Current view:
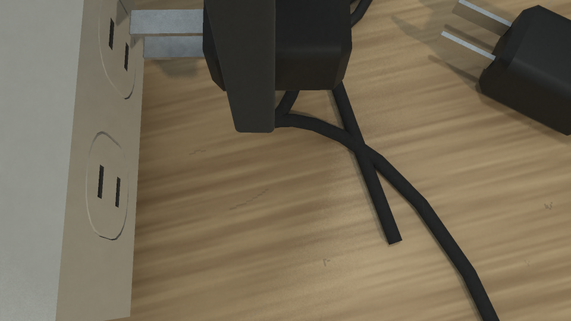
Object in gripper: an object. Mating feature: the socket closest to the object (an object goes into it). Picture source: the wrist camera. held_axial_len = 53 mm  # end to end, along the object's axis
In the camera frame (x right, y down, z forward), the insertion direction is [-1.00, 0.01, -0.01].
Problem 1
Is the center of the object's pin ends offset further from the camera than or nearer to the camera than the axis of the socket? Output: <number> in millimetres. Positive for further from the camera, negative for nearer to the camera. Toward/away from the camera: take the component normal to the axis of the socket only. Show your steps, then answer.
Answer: Tip at [137, 36], socket at [119, 46]
Gap along the axis ≈ 5.6 mm
Pushed straight in, it lands at [114, 36]
Its miss has a component of 3.6 px nearer to the camera
Scale that way ≈ 1.19 px/mm
Offset = 3.6 / 1.19 = 3.0 mm
Answer: -3.0
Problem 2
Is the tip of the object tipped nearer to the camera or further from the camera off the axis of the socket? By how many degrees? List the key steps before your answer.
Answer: If it were straight, the object would be seen about 75° from end-on
It's seen about 75° from end-on
Its rear end leans 75 - 75 = 0°
Answer: 0 degrees
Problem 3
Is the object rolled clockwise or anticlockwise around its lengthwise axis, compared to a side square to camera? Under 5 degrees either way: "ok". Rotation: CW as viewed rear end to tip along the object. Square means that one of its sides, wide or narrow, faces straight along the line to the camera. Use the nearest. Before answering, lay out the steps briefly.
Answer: Across its tip, its midline runs from [136, 47] to [137, 24]
Square to the camera, that would run from [138, 48] to [136, 23]
So it's rolled about 28° clockwise
Answer: clockwise
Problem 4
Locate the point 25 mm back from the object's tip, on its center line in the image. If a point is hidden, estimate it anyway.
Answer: [235, 35]
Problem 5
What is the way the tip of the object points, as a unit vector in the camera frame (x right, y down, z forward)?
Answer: [-1.00, 0.01, -0.01]
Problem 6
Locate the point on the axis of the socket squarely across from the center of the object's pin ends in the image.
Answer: [141, 45]
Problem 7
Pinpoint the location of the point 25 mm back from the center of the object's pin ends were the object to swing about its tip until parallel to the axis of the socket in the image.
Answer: [235, 34]
